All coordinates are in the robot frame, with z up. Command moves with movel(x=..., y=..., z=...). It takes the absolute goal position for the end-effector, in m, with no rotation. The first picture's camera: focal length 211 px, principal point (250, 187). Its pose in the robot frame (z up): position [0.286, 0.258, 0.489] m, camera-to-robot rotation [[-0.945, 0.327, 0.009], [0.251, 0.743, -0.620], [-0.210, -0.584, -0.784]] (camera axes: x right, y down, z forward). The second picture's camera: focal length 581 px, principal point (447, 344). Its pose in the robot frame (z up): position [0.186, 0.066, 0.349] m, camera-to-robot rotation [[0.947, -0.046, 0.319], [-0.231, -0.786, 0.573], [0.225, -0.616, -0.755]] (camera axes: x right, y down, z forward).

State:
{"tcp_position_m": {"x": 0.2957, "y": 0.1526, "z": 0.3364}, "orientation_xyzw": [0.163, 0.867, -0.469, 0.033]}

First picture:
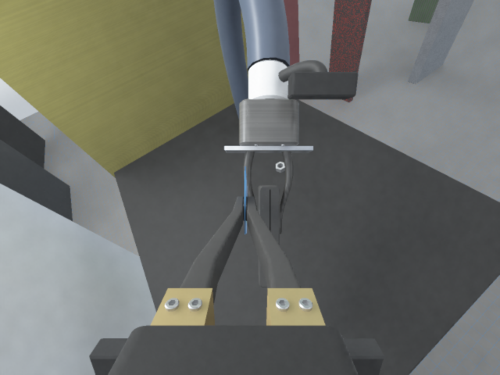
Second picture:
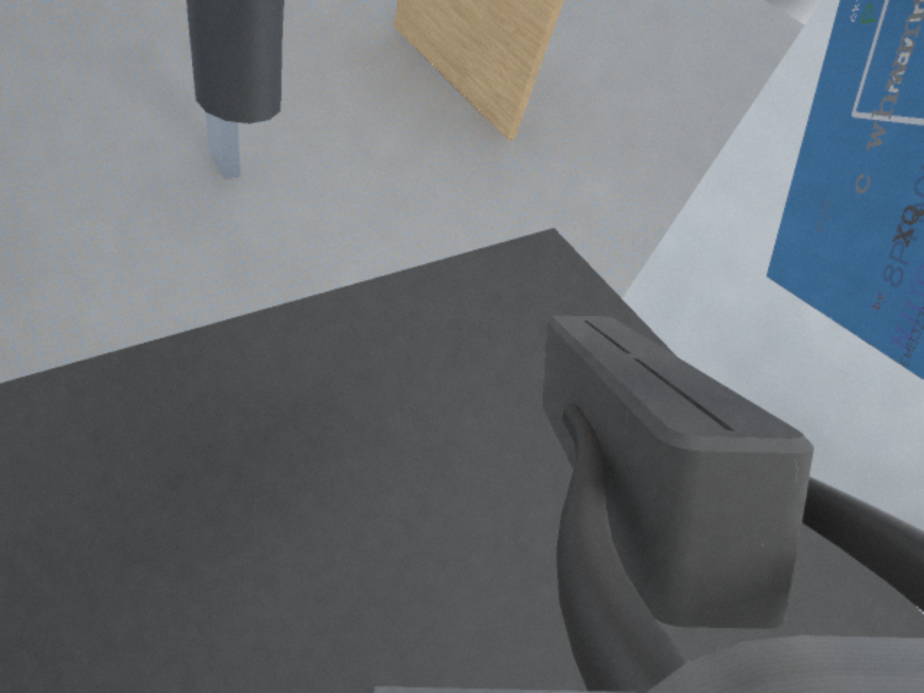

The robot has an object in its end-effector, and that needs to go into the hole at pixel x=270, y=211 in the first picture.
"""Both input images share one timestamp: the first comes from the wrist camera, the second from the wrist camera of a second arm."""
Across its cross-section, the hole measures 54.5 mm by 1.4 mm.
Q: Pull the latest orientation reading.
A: [0.163, 0.867, -0.469, 0.033]
